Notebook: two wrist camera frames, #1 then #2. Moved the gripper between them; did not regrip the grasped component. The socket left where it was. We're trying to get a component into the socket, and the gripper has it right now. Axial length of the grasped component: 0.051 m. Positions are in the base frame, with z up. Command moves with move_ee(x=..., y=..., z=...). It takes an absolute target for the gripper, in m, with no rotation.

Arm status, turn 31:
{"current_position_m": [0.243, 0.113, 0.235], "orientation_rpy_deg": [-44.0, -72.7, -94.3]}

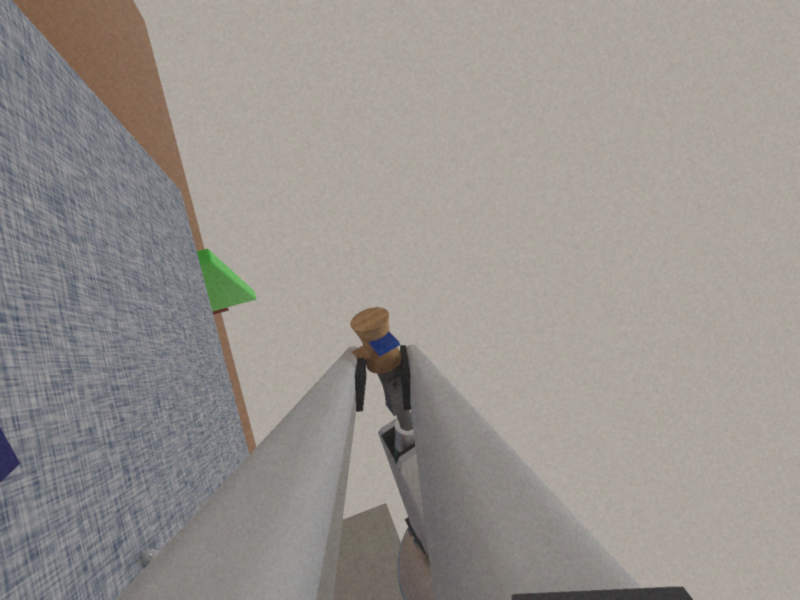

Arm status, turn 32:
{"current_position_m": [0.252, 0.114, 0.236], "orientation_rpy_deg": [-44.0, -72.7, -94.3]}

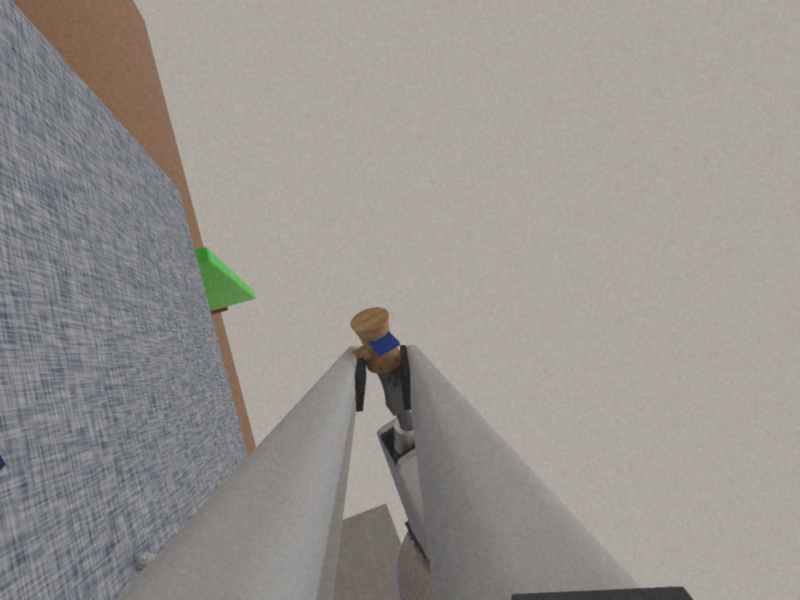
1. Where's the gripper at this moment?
[0.252, 0.114, 0.236]

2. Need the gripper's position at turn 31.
[0.243, 0.113, 0.235]
